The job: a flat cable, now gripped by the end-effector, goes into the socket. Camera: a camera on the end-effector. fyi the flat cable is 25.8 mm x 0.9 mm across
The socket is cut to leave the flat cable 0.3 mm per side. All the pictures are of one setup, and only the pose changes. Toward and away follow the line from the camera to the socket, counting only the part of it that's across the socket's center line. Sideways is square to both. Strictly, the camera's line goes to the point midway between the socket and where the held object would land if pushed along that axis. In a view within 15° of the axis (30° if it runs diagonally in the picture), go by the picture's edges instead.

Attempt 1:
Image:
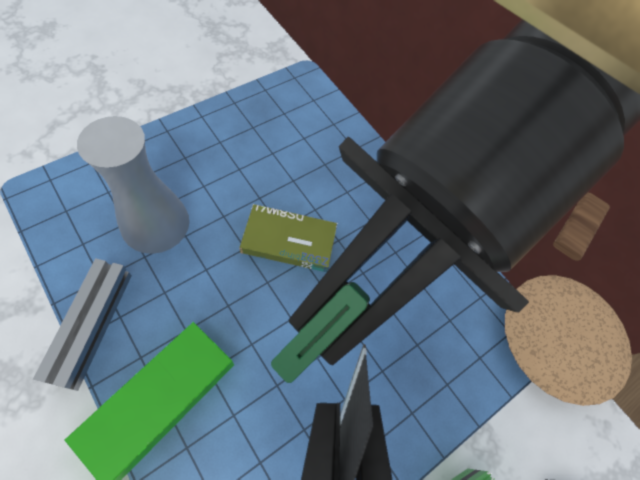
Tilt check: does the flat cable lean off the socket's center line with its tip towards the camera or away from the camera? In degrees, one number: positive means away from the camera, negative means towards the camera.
-2.0

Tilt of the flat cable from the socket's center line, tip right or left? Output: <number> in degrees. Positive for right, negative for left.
-8.5

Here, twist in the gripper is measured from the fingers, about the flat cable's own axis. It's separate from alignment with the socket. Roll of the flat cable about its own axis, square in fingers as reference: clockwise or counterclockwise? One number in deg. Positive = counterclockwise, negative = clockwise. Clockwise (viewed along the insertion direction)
-17.4

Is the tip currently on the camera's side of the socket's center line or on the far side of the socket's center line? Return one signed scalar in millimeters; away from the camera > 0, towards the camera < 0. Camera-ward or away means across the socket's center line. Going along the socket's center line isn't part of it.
7.4
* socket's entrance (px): (322, 332)
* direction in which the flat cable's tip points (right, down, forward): [0.08, -0.08, 0.99]

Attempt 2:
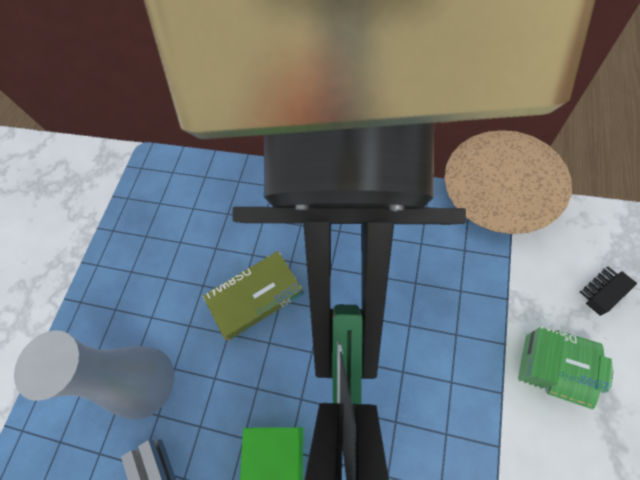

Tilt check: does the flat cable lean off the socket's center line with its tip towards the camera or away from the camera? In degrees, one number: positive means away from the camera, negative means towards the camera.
-0.8

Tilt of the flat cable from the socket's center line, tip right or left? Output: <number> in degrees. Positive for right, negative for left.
-3.0

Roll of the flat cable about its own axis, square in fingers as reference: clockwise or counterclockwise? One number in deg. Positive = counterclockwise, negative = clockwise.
-0.1
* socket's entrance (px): (349, 365)
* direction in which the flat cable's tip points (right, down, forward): [-0.02, -0.10, 0.99]

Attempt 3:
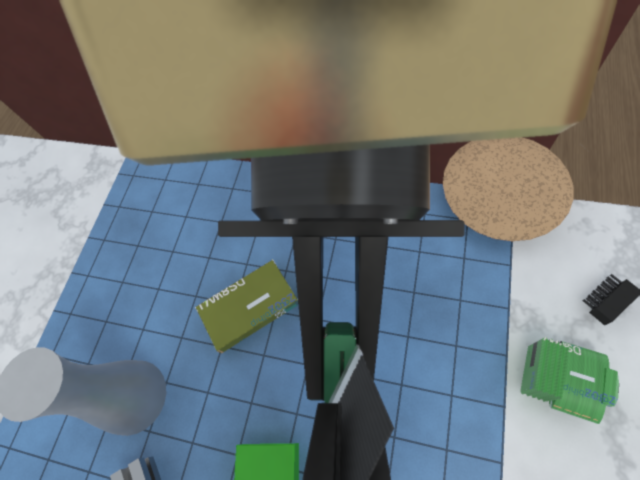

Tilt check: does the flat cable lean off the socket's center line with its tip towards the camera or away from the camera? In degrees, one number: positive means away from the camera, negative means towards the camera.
-0.4

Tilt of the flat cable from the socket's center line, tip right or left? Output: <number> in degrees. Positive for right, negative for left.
-5.1

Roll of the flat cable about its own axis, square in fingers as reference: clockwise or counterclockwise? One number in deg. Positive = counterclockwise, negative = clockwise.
-25.2

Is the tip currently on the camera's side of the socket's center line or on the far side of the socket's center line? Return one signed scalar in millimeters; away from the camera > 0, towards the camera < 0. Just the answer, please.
-4.0
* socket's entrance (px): (341, 388)
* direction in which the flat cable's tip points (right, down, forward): [-0.05, -0.09, 0.99]

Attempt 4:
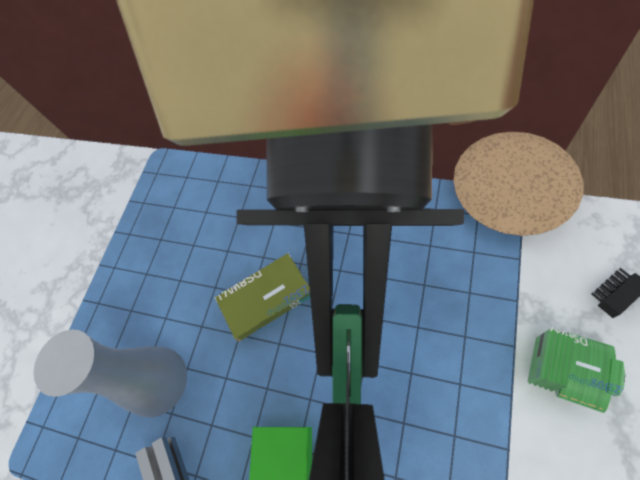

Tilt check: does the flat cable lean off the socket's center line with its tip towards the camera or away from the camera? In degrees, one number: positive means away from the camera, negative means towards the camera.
0.0

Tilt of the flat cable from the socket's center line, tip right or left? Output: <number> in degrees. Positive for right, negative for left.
0.0

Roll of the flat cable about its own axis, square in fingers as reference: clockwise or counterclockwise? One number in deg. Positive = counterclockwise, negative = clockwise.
0.0

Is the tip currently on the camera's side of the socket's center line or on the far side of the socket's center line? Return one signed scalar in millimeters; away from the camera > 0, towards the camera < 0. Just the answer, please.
0.0
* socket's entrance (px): (348, 363)
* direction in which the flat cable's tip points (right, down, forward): [0.08, -0.08, 0.99]
